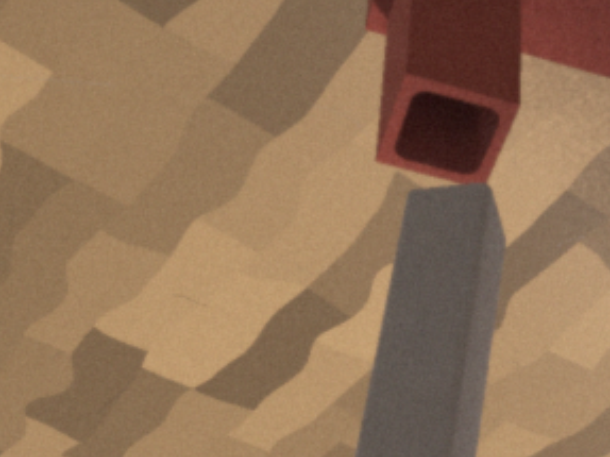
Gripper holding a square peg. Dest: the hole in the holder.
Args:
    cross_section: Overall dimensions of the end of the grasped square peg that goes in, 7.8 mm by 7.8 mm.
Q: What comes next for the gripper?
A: Swing the square peg's back end 5.1° to the right, pivoting on its tip. Roll it 30.9° clockwise, as seen from its back end. Move the square peg 1.4 mm to the left and 3.2 mm further from the camera. Then slide it straight in.

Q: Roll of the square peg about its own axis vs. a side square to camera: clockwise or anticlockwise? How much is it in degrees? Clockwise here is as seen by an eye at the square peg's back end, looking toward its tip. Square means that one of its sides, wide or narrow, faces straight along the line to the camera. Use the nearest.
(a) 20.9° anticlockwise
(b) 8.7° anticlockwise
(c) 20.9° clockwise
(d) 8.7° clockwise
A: a
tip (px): (457, 219)
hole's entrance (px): (446, 134)
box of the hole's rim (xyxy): [390, 87, 504, 177]
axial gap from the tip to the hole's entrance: 14.7 mm
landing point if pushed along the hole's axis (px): (461, 109)
